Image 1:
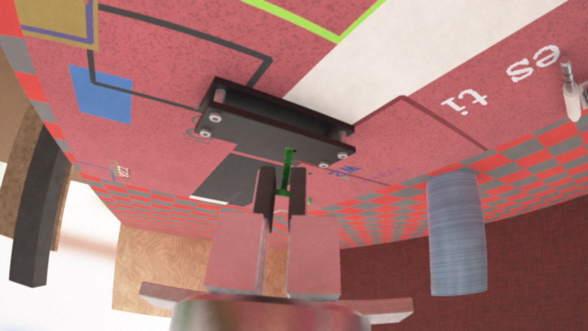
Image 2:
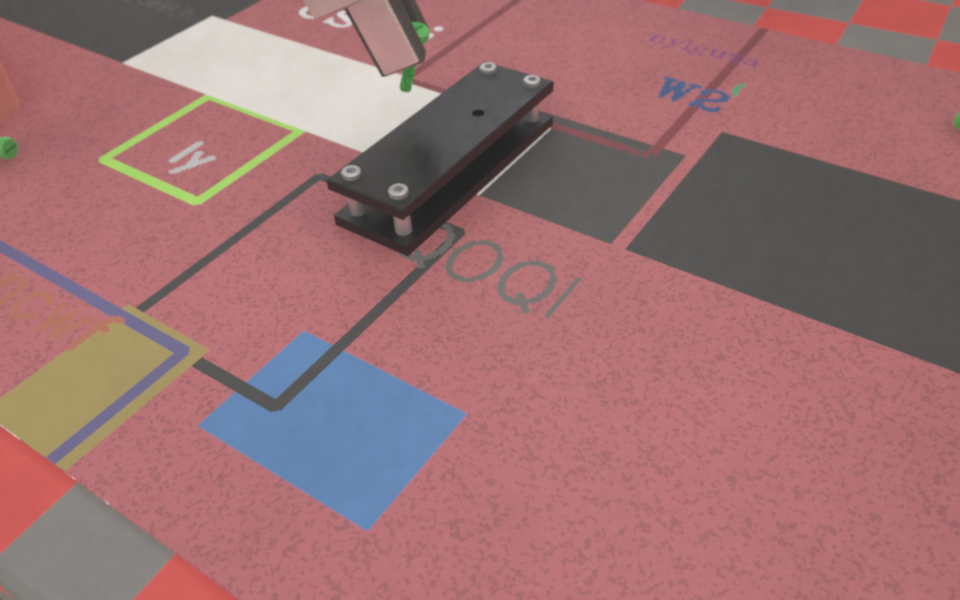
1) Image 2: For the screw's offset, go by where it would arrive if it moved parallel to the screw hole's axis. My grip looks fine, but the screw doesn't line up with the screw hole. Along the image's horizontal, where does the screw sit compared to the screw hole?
To the left of it.
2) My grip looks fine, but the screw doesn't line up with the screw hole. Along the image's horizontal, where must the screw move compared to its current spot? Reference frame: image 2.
To the right of it.
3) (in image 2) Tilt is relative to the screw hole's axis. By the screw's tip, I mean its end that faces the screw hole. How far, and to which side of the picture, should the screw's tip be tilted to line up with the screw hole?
15° to the right
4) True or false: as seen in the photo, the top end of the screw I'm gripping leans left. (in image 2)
False
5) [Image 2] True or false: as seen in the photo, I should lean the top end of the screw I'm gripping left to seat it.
True
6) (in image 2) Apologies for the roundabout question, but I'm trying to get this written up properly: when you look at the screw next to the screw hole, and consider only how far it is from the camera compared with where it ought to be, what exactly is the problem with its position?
It's too far from the camera
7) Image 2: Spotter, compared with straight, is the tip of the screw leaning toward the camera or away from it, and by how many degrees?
Away from the camera, 8°
